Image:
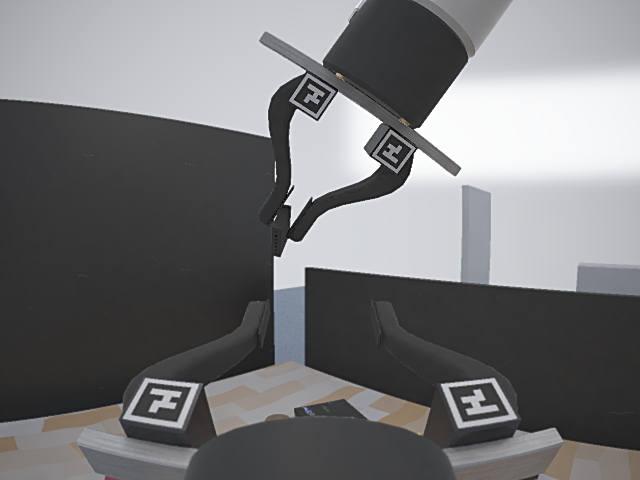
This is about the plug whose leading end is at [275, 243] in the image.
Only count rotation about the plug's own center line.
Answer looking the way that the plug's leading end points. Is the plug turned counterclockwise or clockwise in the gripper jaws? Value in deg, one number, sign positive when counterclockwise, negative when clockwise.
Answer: -25.6
